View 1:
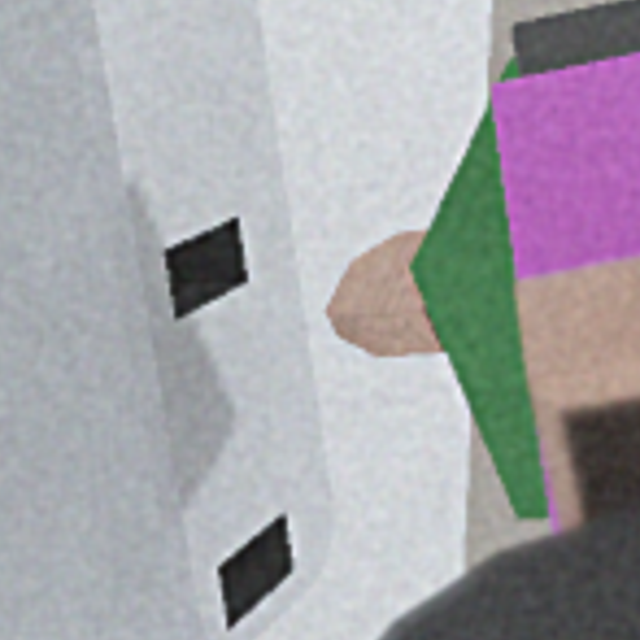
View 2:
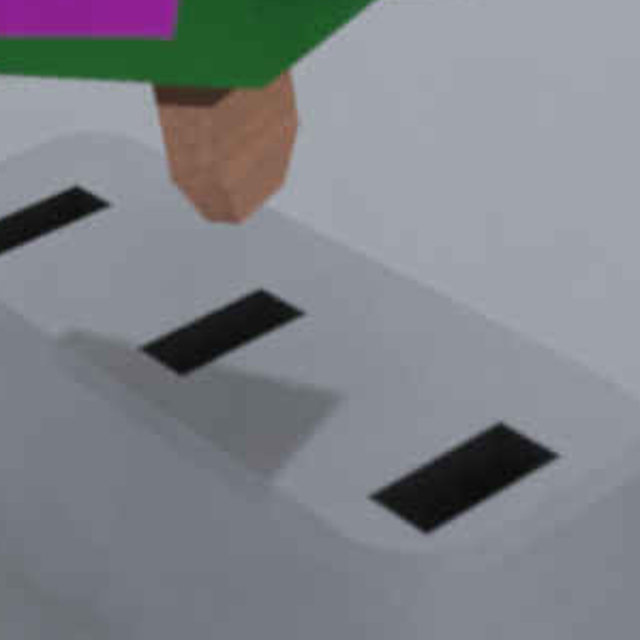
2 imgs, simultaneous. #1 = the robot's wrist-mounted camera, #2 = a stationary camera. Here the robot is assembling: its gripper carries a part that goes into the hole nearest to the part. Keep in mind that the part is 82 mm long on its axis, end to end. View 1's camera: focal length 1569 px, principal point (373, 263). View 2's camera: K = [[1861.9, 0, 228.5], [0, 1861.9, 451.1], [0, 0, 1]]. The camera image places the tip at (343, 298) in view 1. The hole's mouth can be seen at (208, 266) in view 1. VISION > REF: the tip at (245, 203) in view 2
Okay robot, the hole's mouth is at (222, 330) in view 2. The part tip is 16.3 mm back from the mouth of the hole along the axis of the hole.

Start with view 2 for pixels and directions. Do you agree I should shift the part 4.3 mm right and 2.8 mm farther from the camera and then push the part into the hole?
No. That move goes the wrong way. Tilt the part's tail end 2° right and 3° closer to the camera, pivoting on its tip. Twist it 23° clockwise, as seen from its tail end. Shift the part 4.3 mm left and 2.8 mm farther from the camera. Then push it straight in.

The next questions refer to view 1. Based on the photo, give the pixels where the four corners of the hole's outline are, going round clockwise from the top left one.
(163, 249), (238, 215), (249, 282), (175, 321)

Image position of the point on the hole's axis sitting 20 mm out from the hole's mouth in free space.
(359, 262)

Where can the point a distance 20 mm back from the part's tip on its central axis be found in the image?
(504, 282)

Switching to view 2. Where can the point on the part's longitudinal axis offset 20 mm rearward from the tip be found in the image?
(212, 15)

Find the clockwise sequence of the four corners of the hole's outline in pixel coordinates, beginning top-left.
(136, 348), (261, 287), (308, 313), (181, 377)

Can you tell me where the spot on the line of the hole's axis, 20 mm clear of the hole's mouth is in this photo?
(198, 164)

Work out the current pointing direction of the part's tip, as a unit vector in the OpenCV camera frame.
[0.17, 0.84, 0.52]

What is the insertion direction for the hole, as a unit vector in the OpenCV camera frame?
[0.12, 0.81, 0.57]

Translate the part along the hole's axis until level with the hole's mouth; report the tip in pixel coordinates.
(263, 338)

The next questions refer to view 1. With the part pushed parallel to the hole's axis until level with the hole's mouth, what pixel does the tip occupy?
(223, 300)
